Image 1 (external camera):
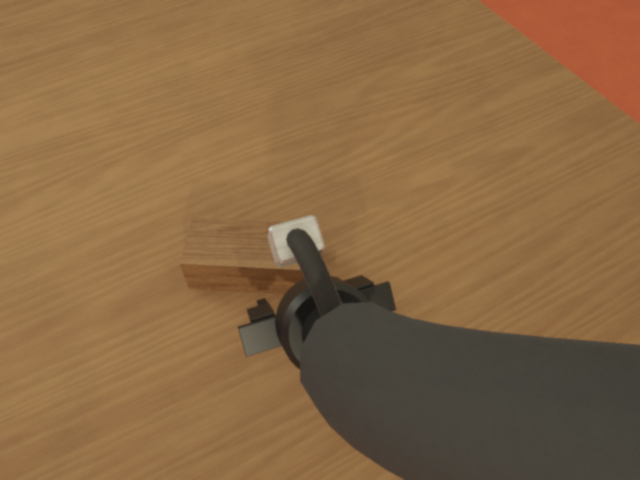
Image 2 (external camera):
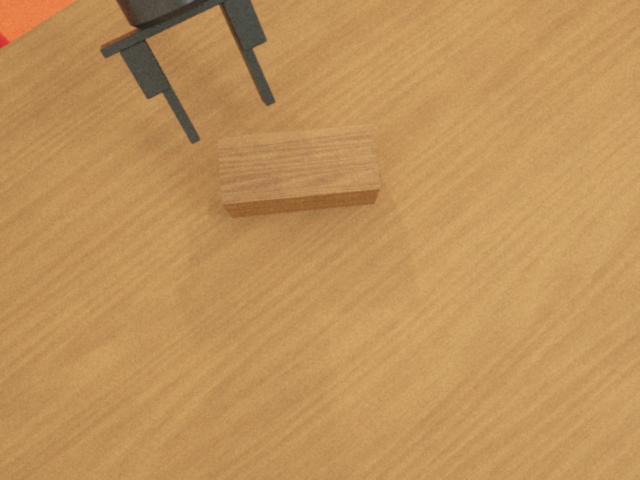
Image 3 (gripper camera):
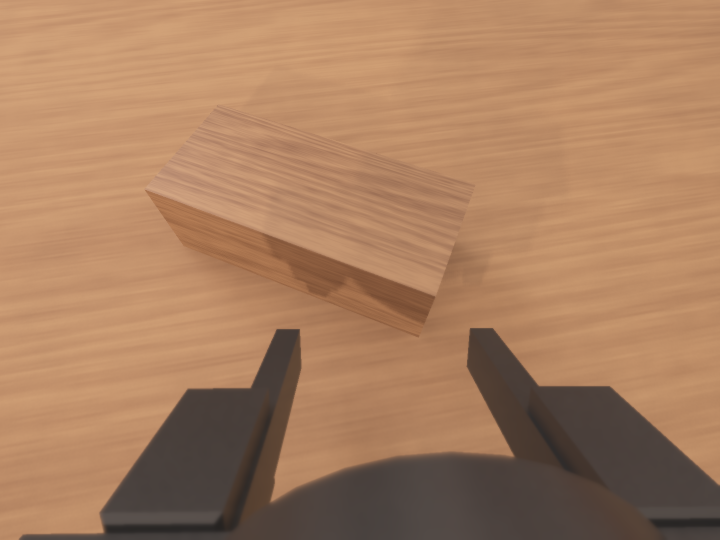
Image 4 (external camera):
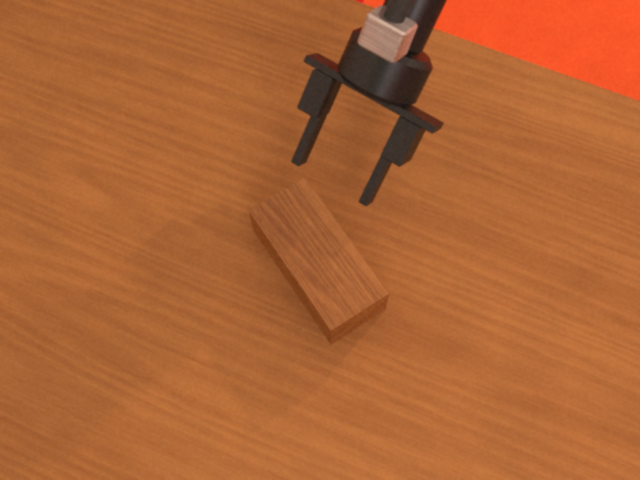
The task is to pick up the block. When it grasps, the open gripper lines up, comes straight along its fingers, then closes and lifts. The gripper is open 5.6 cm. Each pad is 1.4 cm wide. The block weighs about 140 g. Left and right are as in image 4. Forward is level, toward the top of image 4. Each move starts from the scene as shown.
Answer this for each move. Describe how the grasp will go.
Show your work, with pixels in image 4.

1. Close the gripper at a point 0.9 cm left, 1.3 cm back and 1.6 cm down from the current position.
Open fingertips: [292, 188] and [349, 223]
Their height above the table: 1.1 cm
Way in: clear.
The fingers overlap it by 0.9 cm from their tips.
They meet a corner or a slope.
That's too steep for friction to hold.
Answer: It slips out as the fingers close.

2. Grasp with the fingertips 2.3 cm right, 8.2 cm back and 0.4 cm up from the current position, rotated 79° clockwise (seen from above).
Open fingertips: [349, 311] and [376, 245]
Their height above the table: 3.1 cm
Way in: a finger hits the block at [358, 312].
Answer: A finger hits the block on the way in.
